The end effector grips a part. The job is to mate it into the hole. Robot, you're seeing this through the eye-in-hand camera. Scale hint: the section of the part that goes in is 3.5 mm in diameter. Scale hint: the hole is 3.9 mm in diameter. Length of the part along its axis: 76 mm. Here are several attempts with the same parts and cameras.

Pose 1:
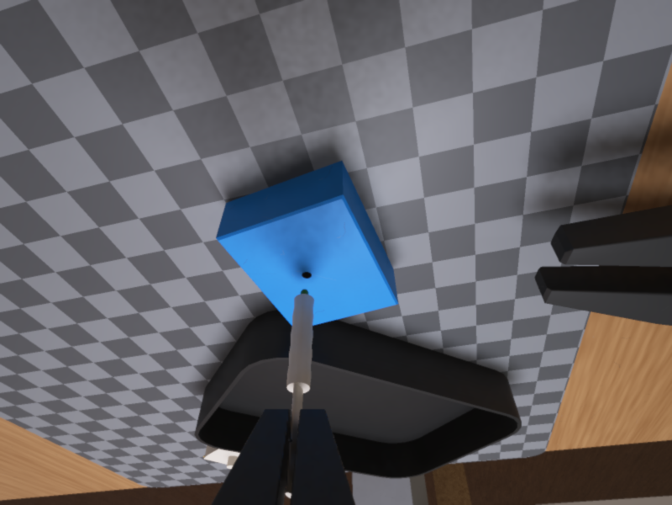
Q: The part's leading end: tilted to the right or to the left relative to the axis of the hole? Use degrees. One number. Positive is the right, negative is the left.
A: 0
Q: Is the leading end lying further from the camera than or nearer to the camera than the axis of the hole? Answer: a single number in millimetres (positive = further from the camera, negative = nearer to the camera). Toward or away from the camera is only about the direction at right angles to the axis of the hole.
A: 2.9

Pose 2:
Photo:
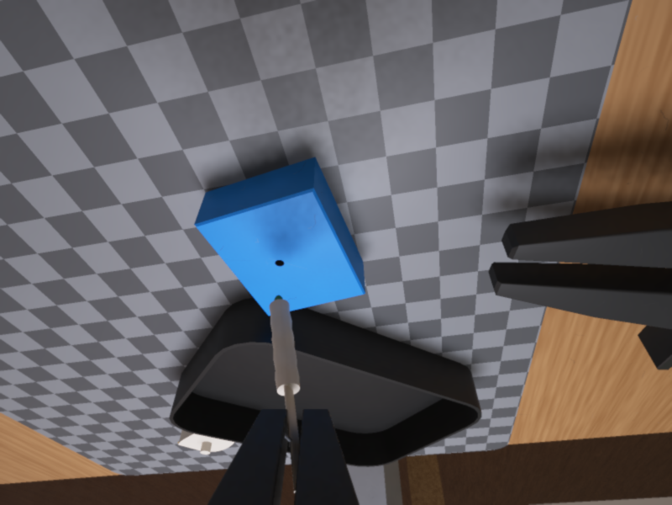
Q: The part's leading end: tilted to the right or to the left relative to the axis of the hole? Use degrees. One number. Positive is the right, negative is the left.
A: -9
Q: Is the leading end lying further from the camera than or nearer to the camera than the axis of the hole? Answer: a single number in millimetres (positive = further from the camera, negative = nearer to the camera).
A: 0.5

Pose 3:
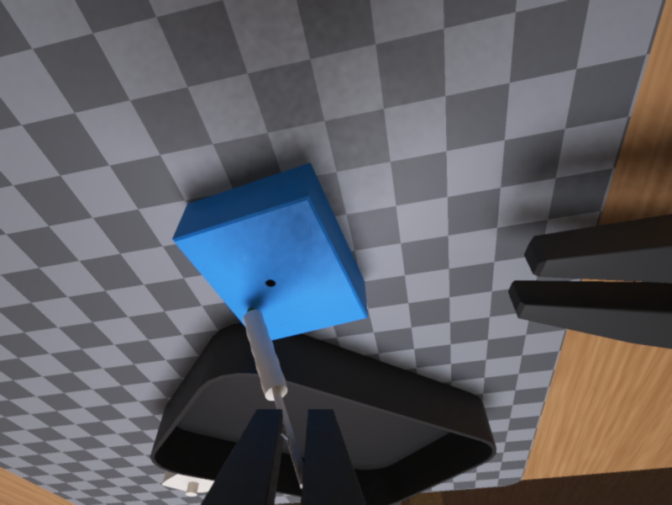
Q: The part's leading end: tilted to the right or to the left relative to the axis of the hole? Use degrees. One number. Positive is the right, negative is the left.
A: -18
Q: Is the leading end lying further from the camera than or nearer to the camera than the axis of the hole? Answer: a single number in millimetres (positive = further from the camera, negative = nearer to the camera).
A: 17.0

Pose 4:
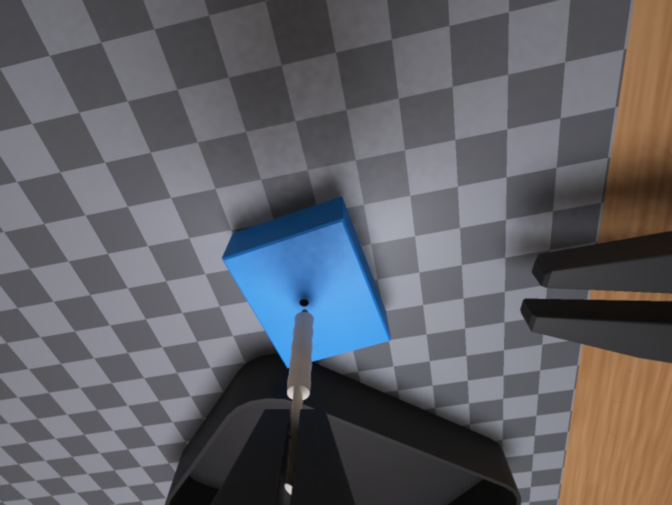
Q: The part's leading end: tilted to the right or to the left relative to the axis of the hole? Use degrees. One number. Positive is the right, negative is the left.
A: 0
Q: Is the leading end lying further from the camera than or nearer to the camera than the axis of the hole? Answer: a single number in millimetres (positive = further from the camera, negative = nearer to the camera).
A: 1.8

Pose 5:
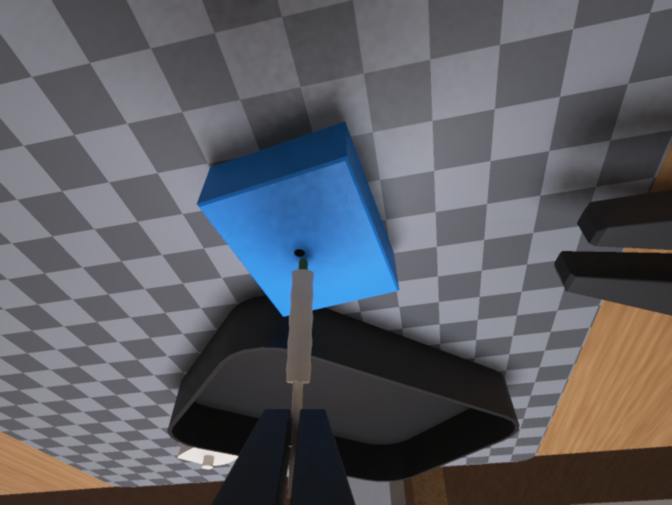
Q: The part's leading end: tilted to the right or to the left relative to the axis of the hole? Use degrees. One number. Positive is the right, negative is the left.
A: -1
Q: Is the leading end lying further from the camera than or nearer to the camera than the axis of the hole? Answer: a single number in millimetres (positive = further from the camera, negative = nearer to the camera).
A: 1.5

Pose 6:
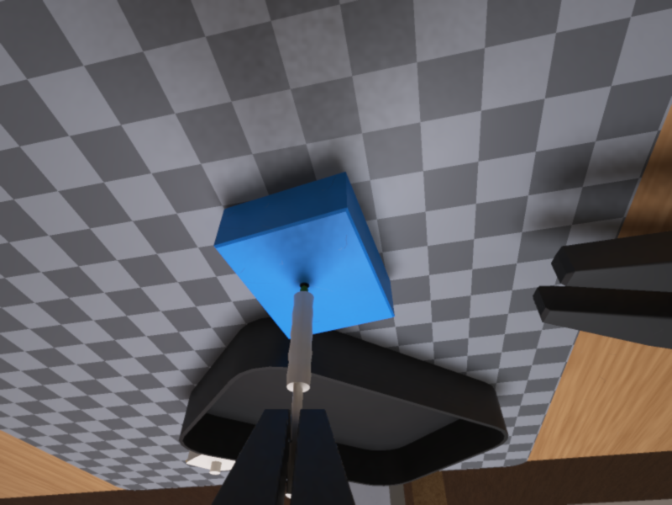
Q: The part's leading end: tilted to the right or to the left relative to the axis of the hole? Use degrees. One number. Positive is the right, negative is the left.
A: 0
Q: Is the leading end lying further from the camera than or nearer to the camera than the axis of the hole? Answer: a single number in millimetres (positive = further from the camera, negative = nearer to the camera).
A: 0.0

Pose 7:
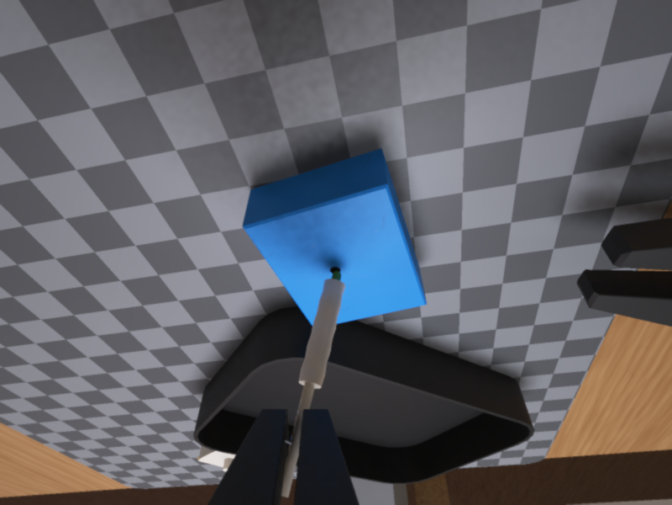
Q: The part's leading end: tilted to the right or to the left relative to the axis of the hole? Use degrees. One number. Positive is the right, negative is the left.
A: 13
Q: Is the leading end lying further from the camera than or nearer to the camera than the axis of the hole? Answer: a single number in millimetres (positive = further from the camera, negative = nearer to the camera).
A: -1.3

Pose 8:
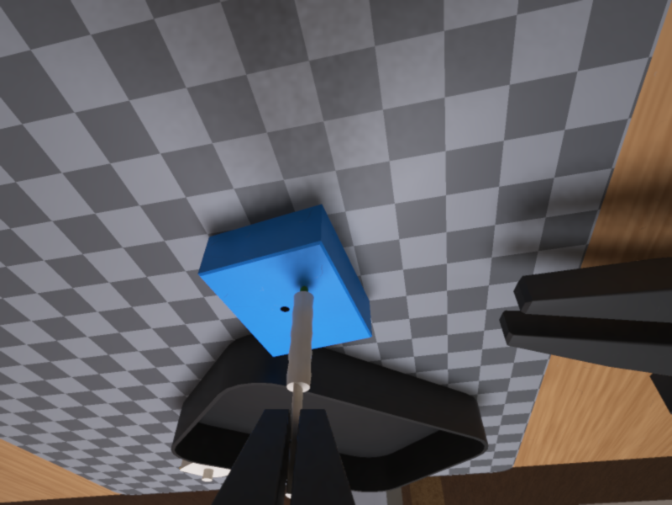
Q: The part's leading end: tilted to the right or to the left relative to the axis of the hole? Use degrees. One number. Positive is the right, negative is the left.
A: 0
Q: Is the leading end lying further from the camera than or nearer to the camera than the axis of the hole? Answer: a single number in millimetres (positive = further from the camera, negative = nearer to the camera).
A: -15.8
